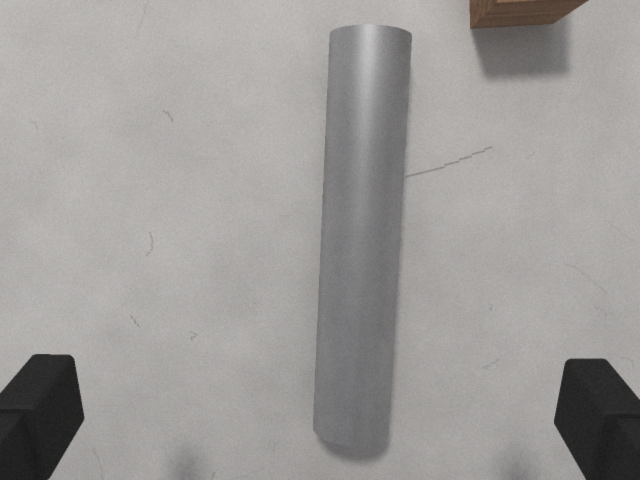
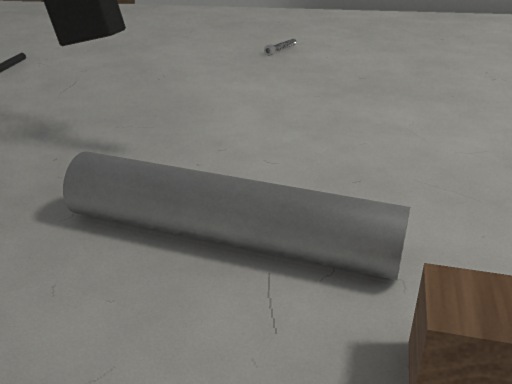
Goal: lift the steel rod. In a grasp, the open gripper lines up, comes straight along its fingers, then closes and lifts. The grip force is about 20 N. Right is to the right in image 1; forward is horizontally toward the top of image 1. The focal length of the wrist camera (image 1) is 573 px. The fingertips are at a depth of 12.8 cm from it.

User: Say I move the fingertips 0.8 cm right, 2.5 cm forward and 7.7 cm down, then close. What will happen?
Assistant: It's held firmly, and lifts cleanly.

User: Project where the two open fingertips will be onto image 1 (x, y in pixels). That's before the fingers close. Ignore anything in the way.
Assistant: (189, 238) and (493, 241)

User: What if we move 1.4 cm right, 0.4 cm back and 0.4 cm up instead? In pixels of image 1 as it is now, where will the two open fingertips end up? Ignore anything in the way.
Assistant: (137, 412) and (626, 416)
